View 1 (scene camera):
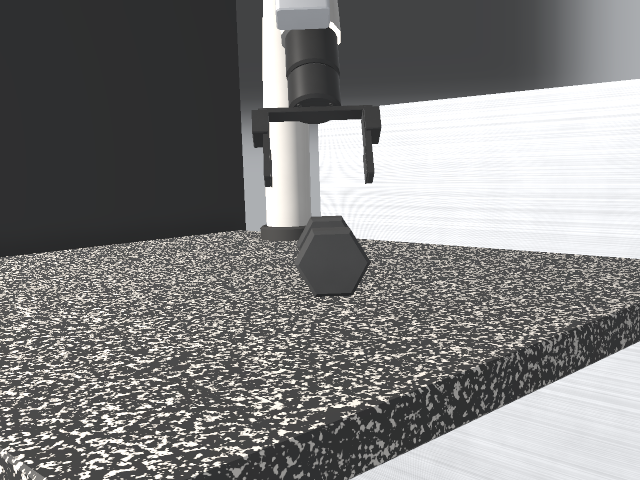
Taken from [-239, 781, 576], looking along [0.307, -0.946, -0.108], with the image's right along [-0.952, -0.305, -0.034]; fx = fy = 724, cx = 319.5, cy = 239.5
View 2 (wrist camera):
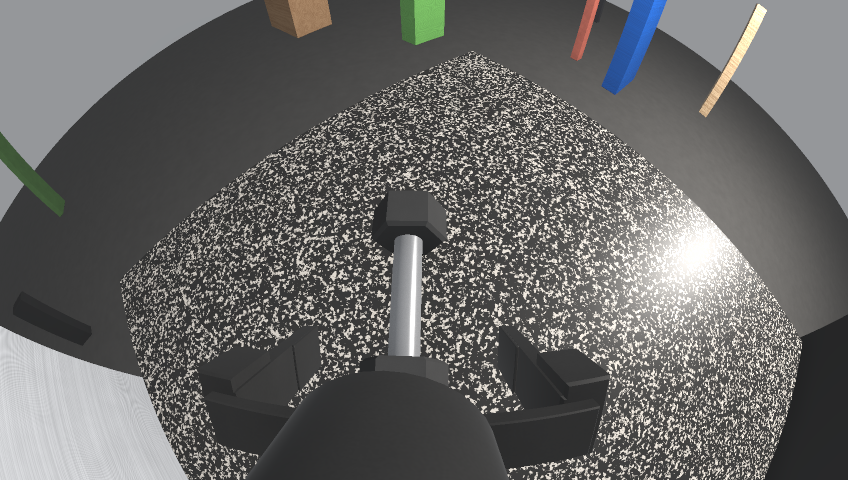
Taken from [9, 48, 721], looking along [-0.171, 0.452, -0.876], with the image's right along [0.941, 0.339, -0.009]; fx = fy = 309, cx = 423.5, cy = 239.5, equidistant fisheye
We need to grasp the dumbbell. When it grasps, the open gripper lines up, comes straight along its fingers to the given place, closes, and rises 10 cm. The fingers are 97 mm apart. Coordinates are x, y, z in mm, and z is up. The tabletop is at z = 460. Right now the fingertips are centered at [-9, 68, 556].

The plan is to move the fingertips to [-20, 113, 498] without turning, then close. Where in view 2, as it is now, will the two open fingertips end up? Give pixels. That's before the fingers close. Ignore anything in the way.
[356, 299] and [483, 298]

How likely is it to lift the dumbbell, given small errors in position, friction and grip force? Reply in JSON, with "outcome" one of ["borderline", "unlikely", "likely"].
{"outcome": "borderline"}
